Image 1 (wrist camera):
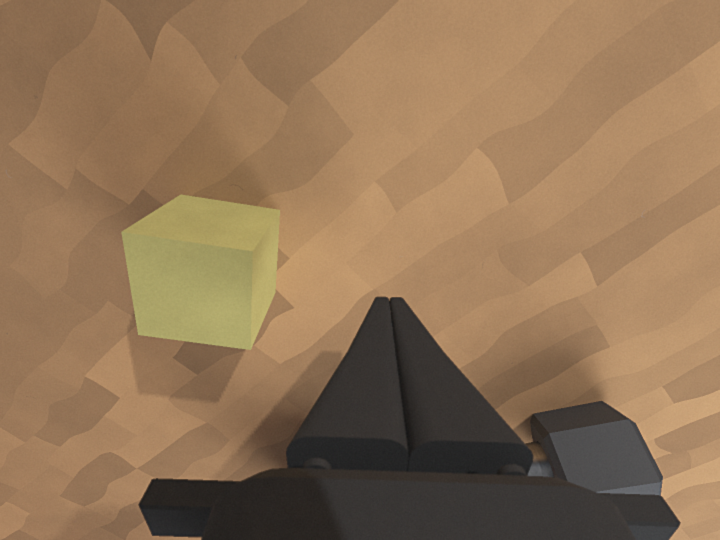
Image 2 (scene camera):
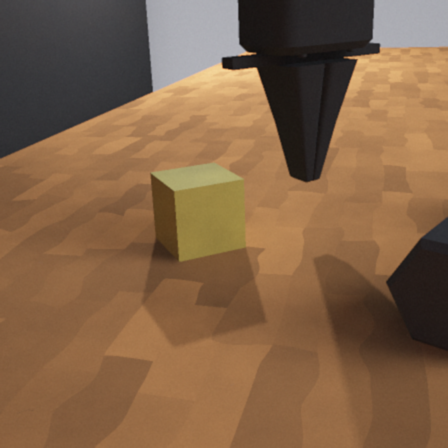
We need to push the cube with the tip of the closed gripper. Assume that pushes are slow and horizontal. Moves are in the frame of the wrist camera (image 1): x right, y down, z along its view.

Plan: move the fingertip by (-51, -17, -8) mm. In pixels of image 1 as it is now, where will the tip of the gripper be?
(244, 269)

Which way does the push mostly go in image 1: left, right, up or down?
left

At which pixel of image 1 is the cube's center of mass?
(213, 268)

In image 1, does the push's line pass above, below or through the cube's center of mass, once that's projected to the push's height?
Above it

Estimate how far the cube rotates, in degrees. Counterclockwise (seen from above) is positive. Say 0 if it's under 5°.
9

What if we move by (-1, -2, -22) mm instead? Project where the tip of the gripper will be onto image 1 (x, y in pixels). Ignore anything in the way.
(389, 315)

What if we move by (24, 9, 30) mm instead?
(434, 325)

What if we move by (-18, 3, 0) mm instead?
(339, 321)

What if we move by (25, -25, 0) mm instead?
(454, 247)
